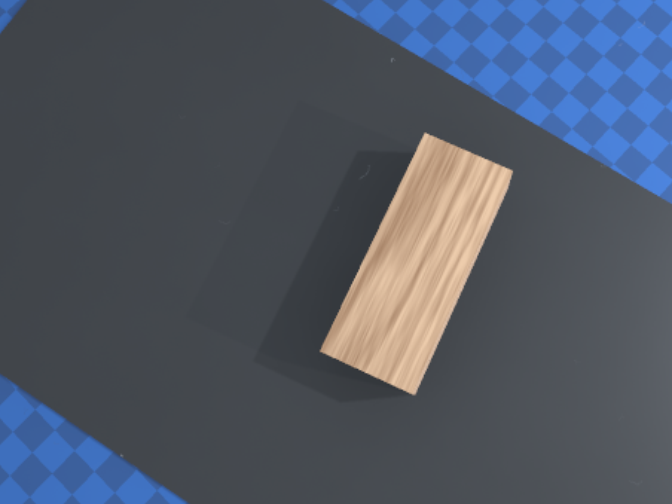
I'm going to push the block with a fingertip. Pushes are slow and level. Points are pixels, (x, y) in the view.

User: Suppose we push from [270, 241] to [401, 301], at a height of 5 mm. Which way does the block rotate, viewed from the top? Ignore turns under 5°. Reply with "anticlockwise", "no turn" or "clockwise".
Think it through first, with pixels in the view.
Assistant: In the view, it goes mostly right.
The center of mass is at [420, 264].
The push's line passes below the center of mass.
Pushing right, below the center of mass, turns it counterclockwise.
Answer: anticlockwise
